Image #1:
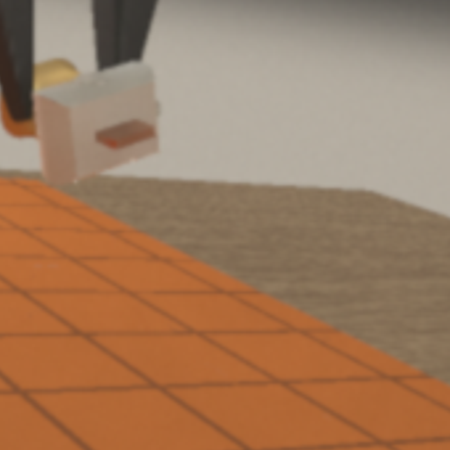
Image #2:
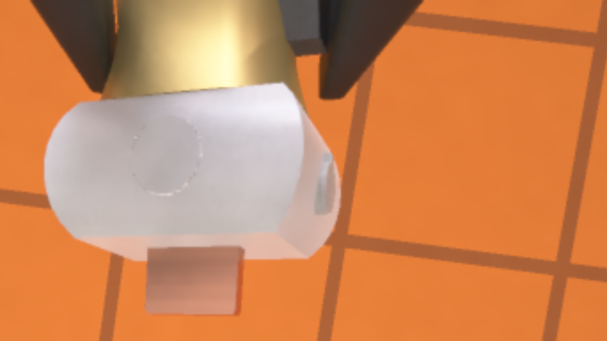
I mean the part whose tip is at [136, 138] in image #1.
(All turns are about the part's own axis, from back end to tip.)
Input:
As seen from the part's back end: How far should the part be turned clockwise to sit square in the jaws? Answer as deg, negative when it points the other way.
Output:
-19.0

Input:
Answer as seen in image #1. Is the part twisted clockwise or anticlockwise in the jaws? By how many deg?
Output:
Anticlockwise, 19.0 deg

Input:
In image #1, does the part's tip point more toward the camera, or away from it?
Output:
Toward
